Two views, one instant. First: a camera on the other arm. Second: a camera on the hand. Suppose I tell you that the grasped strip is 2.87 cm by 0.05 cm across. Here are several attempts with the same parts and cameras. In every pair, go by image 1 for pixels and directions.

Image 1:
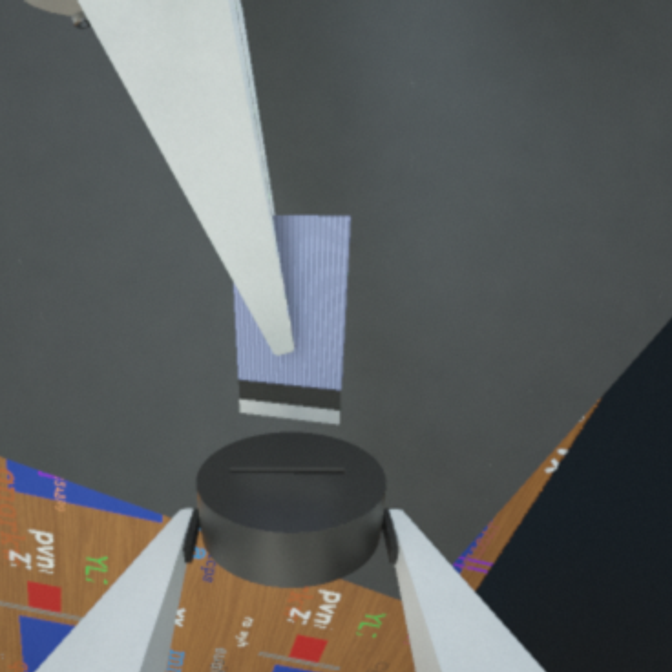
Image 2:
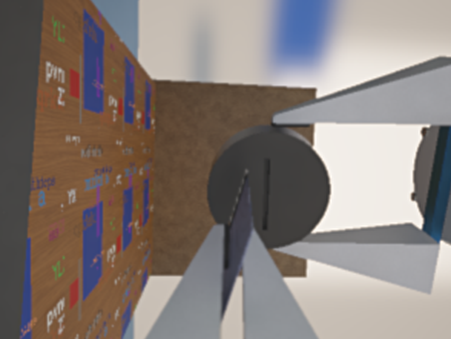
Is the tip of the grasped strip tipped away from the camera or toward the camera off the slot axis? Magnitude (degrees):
0°
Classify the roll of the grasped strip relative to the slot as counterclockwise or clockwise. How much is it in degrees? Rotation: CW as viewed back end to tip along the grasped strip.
clockwise, 16°
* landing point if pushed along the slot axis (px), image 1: (288, 449)

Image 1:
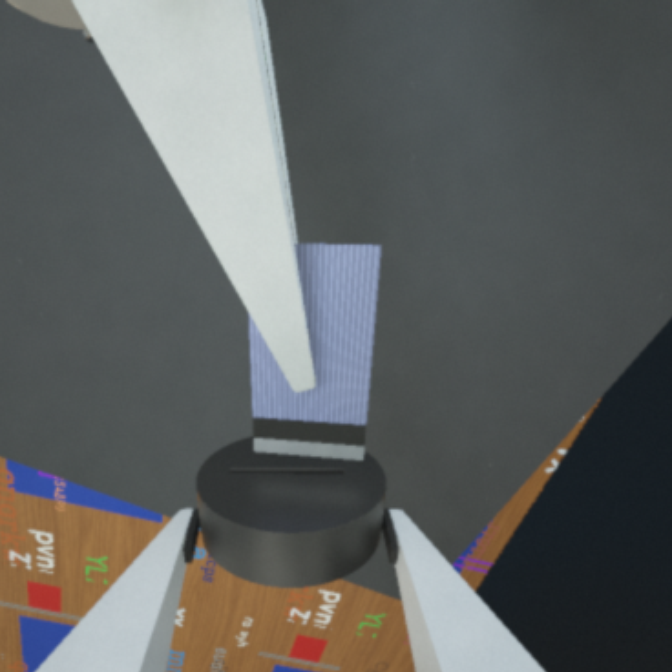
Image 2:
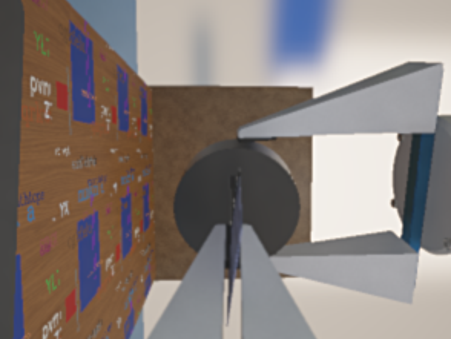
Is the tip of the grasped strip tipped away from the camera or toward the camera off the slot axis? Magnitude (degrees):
0°
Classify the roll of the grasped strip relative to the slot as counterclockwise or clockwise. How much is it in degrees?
clockwise, 9°
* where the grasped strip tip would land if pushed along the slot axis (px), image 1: (307, 471)

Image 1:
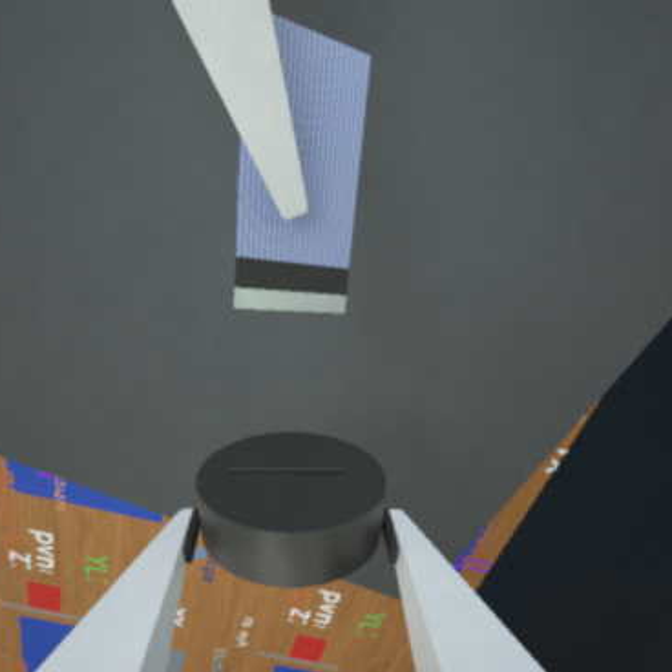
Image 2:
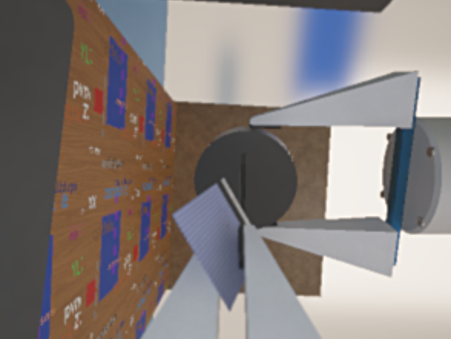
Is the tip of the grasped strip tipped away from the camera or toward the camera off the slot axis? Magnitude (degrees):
toward, 9°
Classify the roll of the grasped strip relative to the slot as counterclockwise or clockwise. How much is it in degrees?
counterclockwise, 32°
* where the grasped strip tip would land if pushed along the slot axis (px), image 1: (292, 474)

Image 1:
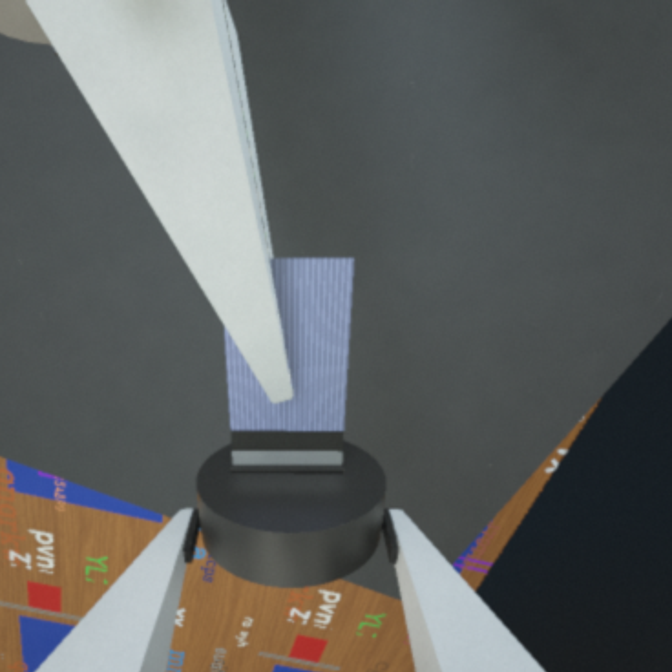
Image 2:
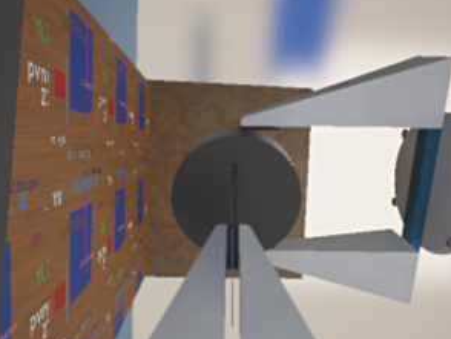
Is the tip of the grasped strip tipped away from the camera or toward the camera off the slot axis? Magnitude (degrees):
0°
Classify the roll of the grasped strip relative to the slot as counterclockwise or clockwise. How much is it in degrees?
0°
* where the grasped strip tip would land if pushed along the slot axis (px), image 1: (287, 471)

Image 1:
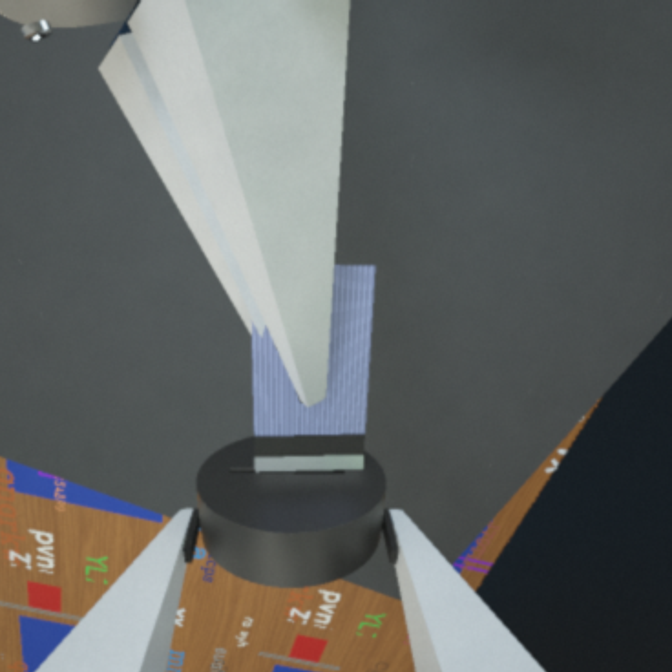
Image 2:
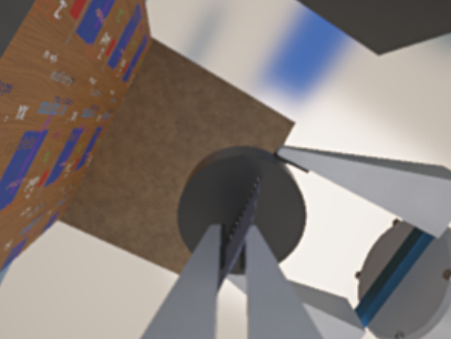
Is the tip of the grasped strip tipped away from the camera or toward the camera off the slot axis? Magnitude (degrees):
toward, 7°
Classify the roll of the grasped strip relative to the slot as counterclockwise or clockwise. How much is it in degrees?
counterclockwise, 4°
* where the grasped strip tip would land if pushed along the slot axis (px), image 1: (309, 471)

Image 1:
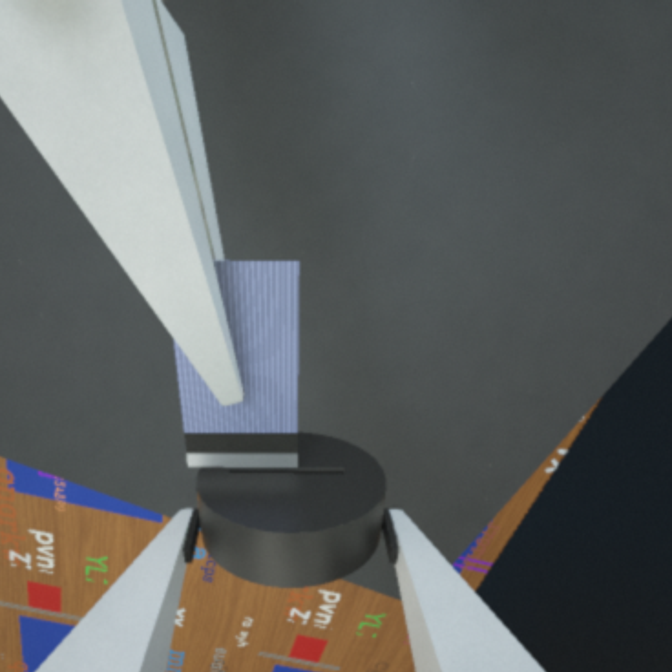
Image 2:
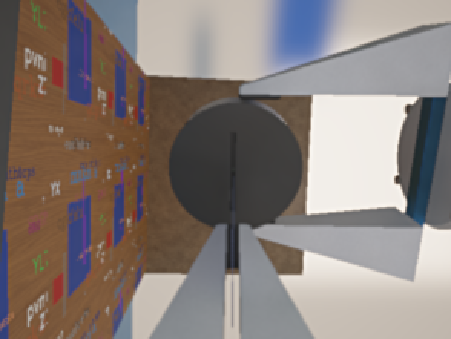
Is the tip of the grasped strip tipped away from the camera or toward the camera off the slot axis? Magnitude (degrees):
0°
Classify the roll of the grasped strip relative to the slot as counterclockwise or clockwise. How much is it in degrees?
0°
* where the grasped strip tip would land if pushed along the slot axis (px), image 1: (243, 471)
